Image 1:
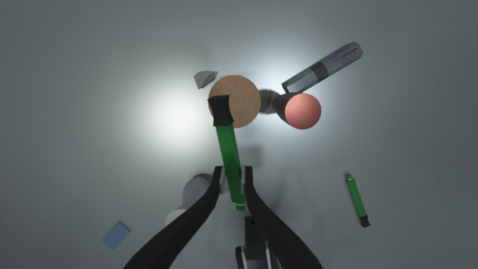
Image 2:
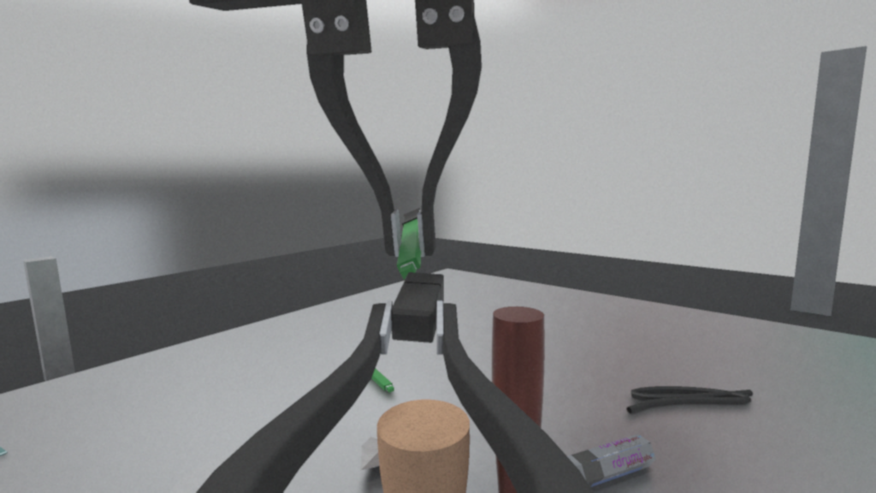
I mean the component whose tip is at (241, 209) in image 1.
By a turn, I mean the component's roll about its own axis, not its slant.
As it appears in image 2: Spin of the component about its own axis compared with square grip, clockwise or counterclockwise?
counterclockwise
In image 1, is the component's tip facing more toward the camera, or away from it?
away
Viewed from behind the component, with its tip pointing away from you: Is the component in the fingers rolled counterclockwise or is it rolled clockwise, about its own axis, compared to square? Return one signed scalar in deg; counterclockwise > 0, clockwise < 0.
-20
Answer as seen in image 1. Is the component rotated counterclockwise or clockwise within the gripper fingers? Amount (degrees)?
clockwise, 20°
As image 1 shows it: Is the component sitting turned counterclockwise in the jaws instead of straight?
no
